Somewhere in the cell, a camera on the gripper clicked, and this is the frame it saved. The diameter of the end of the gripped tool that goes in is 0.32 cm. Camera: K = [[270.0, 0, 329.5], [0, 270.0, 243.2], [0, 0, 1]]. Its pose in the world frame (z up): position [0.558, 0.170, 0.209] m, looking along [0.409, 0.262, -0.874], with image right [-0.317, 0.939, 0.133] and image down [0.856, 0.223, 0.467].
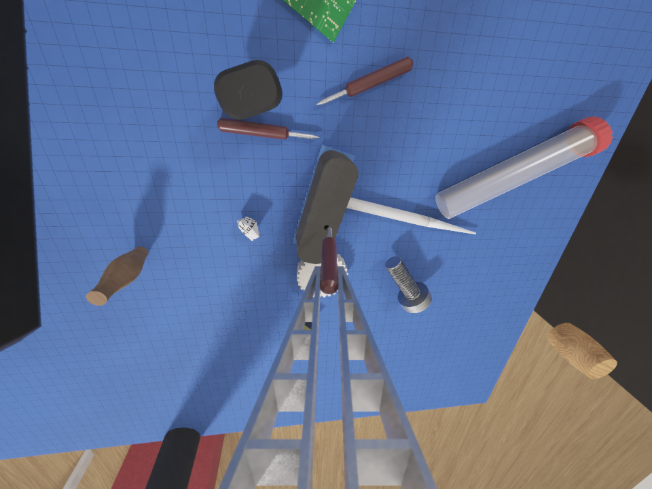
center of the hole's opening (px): x=326, y=227
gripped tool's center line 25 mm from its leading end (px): x=329, y=244
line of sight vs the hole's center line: 26°
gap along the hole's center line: 9.5 mm
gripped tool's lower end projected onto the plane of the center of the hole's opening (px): x=327, y=220
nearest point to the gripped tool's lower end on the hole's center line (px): x=328, y=233
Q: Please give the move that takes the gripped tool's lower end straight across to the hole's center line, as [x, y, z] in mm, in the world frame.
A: [5.2, 0.9, 0.0]
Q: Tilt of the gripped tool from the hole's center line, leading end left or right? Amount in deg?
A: 8° right
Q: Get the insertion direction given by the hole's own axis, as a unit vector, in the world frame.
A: [0.00, 0.00, -1.00]
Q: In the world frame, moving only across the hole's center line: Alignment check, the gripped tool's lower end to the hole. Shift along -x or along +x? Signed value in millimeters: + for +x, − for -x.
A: 5.2
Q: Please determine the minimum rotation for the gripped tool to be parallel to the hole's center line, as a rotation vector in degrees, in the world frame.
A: [-7, -3, 0]
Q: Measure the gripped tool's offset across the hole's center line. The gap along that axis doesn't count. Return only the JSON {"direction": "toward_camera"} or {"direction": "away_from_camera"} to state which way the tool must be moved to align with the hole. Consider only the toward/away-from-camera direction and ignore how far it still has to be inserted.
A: {"direction": "away_from_camera"}
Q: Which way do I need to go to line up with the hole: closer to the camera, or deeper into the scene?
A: Deeper into the scene.
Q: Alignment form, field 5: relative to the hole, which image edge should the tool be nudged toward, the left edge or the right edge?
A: Left edge
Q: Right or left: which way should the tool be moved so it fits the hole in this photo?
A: left
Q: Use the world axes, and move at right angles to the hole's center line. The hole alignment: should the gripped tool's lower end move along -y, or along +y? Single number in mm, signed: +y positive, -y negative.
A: 0.9
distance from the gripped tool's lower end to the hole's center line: 5.3 mm
